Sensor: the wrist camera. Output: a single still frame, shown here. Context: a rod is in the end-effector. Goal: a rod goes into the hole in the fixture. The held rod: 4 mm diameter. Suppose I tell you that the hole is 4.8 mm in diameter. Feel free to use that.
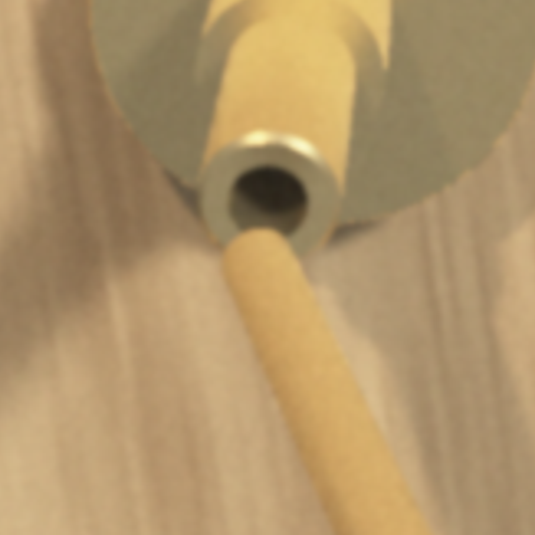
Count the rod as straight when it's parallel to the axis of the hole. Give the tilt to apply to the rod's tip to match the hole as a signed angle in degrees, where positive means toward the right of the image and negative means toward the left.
+17°
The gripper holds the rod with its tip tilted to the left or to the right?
The tip is tilted to the left.
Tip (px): x=256, y=262
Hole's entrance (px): x=268, y=203
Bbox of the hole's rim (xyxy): [226, 164, 309, 241]
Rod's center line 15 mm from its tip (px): x=320, y=399
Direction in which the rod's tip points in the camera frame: [-0.27, -0.23, 0.93]
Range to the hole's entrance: 15.3 cm
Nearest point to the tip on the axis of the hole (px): x=257, y=266
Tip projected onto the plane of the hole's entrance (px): x=268, y=199
